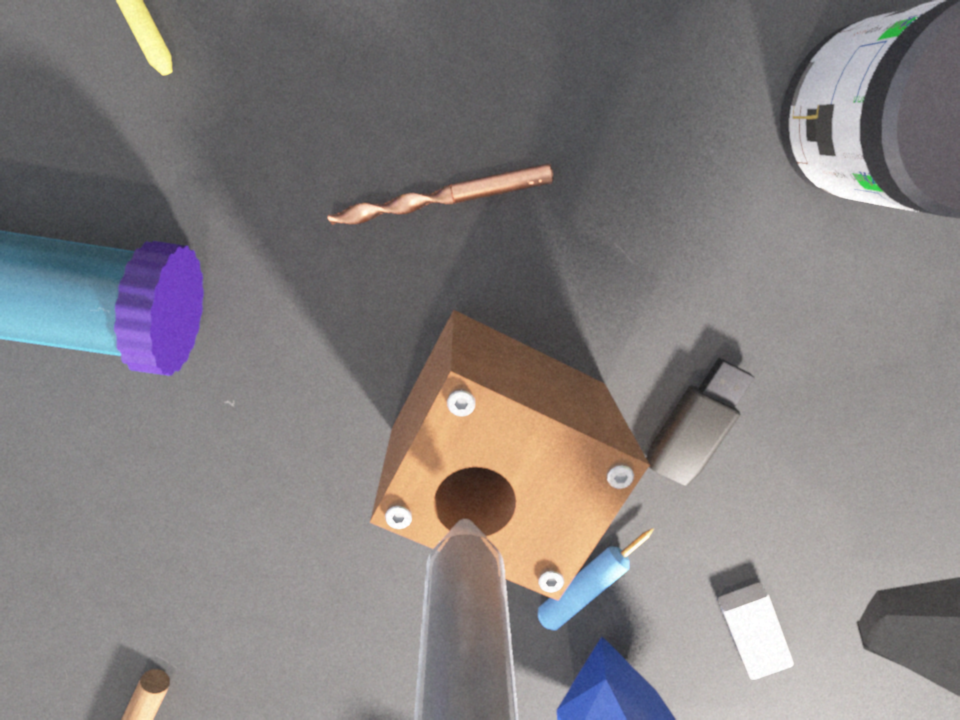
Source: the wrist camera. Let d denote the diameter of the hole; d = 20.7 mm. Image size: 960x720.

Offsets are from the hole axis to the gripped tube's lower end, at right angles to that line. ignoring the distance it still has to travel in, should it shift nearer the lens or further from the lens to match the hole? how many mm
nearer the lens, 2 mm
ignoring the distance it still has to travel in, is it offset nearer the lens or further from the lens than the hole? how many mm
further from the lens, 2 mm
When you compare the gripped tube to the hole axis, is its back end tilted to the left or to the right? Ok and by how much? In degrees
0 degrees
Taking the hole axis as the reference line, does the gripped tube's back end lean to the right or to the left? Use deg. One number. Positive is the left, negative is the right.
0
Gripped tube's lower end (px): (464, 526)
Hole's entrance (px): (475, 503)
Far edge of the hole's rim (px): (475, 538)
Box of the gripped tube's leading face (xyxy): [456, 519, 473, 533]
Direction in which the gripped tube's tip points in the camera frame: [-0.03, -0.34, 0.94]
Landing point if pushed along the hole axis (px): (464, 509)
